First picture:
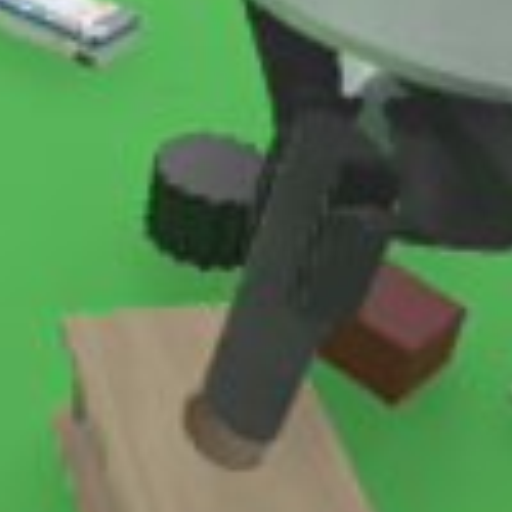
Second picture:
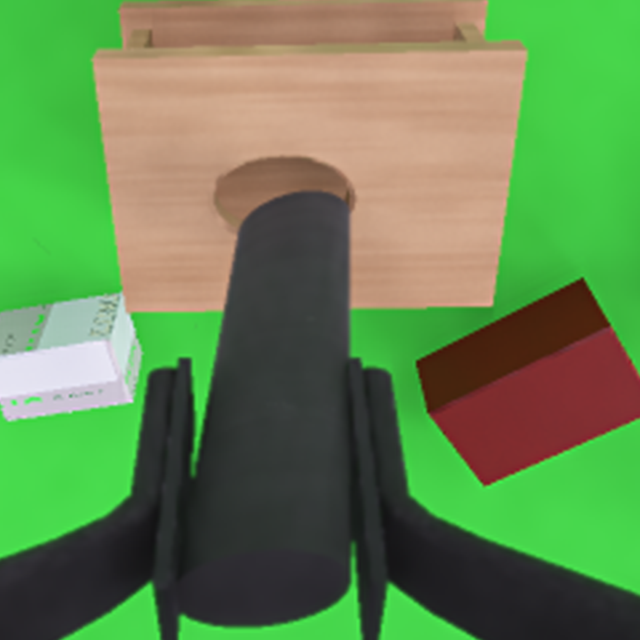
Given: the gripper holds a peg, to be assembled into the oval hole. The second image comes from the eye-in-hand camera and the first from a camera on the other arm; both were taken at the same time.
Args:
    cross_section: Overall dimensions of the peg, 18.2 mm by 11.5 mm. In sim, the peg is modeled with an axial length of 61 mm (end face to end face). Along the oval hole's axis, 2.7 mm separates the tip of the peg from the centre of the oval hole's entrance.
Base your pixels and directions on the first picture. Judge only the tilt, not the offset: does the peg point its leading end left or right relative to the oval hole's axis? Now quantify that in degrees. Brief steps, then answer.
Leading end at (240, 408)
50 mm back along its center line: (324, 197)
If it were straight, that would be at (295, 181)
The difference has a component of 31.4 px right
At about 6.34 px/mm, that's 31.4 / 6.34 = 5.0 mm
Its back end leans asin(5.0 / 50) = 6° that way, so its leading end points left
=> 6 degrees left
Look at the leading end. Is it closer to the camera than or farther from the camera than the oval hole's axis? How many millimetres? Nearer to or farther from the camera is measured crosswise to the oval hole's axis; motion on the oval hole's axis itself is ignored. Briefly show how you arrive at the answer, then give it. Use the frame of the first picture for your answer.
The first picture: leading end at (240, 408), oval hole at (224, 426)
The second picture: leading end at (293, 226), oval hole at (282, 200)
Let g be the gap along the axis, d the offset away from the first picture's camera, and s the offset to the right in the first picture
s ≈ 2.0 mm
In the first picture it looks 3.9 mm out along the axis: 0.73 g + 0.68 d = 3.9
In the second picture it looks 1.6 mm across the axis (right is positive): 0.88 d - 0.48 s = 1.6
Solving: g = 2.6 mm, d = 2.9 mm
=> 2.9 mm farther
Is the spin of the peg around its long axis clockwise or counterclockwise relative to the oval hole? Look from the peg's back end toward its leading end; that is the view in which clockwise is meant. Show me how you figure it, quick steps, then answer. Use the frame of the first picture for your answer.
Across its leading end, its midline runs from (208, 376) to (273, 441)
Matched to the oval hole, that would run from (226, 372) to (254, 446)
So it's rolled about 26° counterclockwise
=> Counterclockwise
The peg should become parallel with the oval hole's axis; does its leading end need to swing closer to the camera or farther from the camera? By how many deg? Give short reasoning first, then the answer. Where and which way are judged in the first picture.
Leading end at (240, 408)
50 mm back along its center line: (324, 197)
If it were straight, that would be at (295, 181)
The difference has a component of 6.4 px closer to the camera
At about 3.39 px/mm, that's 6.4 / 3.39 = 1.9 mm
Its back end leans asin(1.9 / 50) = 2° that way, so its leading end points farther from the camera
=> 2 degrees closer
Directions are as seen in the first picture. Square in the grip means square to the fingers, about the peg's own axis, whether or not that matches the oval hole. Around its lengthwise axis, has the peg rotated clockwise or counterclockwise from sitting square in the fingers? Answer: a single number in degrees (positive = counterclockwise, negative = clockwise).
27
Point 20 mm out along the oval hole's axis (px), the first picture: (244, 344)
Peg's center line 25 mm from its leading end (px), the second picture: (282, 336)
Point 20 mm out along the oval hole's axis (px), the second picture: (284, 272)
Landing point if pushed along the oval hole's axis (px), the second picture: (292, 218)
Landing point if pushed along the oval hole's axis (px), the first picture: (237, 419)
